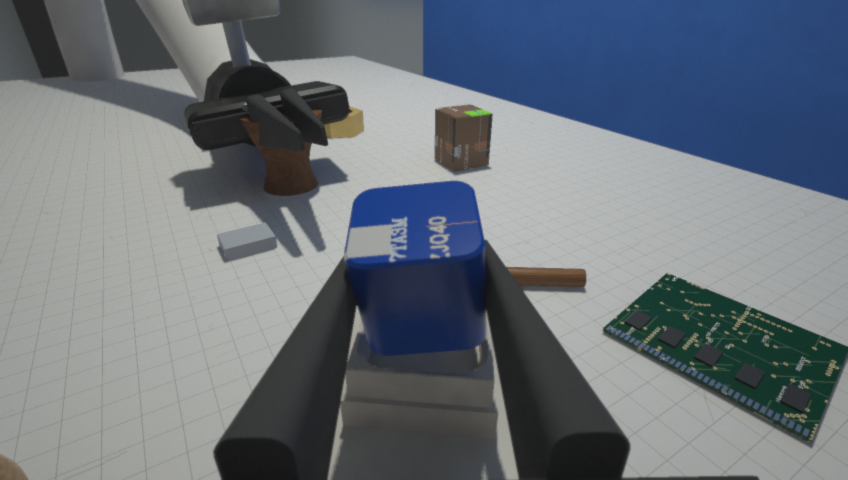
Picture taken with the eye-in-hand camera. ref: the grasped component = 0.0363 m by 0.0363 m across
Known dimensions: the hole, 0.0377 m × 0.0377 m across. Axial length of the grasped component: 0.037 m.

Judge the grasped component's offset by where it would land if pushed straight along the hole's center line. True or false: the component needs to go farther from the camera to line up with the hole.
True
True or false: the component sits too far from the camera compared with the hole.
False
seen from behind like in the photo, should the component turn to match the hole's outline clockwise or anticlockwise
clockwise
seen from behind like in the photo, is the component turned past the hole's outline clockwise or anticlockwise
anticlockwise
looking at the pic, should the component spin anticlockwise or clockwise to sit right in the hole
clockwise
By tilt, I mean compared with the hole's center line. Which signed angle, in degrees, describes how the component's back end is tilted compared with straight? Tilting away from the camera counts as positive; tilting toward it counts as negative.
-10°
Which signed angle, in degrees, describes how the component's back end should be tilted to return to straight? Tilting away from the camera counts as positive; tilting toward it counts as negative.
+10°
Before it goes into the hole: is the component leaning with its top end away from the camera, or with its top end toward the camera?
toward
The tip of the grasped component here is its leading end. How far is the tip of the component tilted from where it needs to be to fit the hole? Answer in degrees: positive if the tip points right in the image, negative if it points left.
+6°
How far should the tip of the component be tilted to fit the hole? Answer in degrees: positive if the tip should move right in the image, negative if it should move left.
-6°
